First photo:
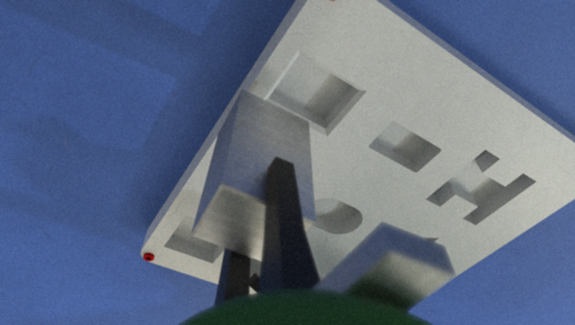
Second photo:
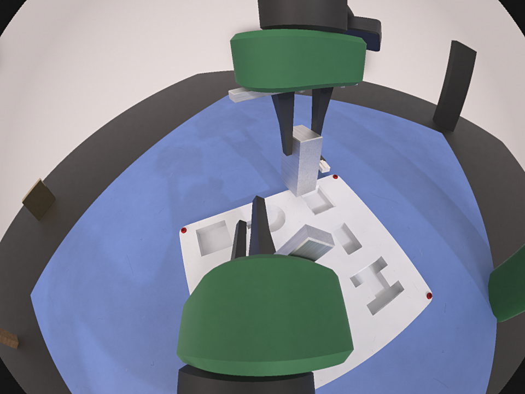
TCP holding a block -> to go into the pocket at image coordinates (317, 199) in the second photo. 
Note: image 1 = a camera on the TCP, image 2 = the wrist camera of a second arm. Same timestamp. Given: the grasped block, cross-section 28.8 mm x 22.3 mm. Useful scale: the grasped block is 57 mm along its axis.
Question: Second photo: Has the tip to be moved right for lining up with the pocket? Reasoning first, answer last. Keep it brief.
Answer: Tip at (297, 185), pocket at (317, 199)
Gap along the axis ≈ 13.3 mm
Pushed straight in, it lands at (297, 194)
Its miss has a component of 20.6 px left
Scale that way ≈ 0.96 px/mm
Offset = 20.6 / 0.96 = 21.5 mm
Final answer: yes
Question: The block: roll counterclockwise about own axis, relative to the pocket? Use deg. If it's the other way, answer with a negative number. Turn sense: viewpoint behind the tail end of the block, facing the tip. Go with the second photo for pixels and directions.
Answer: +4
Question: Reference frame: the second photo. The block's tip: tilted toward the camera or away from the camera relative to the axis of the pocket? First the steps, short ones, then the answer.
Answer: If it were straight, the block would be seen about 46° from end-on
It's seen about 50° from end-on
Its tail end leans 50 - 46 = 4° away from the camera, so its tip points toward the camera
Final answer: toward
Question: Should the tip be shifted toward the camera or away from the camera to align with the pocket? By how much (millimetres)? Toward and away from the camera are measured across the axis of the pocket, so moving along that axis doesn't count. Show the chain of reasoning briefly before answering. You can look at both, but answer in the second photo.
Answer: The second photo: tip at (297, 185), pocket at (317, 199)
The first photo: tip at (263, 126), pocket at (313, 96)
Let g be the gap along the axis, d the offset away from the second photo's camera, and s the offset to the right in the second photo
s ≈ -21.4 mm
In the second photo it looks 9.3 mm out along the axis: 0.68 g + 0.73 d + 0.06 s = 9.3
In the first photo it looks 8.8 mm out along the axis: 0.52 g - 0.84 d - 0.17 s = 8.8
Solving: g = 13.3 mm, d = 2.1 mm
Final answer: toward, 2.1 mm
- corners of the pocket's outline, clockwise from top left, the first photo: (299, 56), (359, 92), (326, 131), (268, 100)
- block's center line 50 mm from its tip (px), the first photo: (253, 213)
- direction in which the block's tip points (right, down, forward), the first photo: [0.01, -0.59, 0.81]
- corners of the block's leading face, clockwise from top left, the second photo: (281, 181), (298, 175), (314, 190), (296, 197)
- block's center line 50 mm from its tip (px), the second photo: (301, 139)
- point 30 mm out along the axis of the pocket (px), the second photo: (321, 177)
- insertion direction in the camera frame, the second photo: [0.08, 0.67, 0.74]
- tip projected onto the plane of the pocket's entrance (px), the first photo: (263, 108)
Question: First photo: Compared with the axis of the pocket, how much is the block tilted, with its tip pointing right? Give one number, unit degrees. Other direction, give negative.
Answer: +1
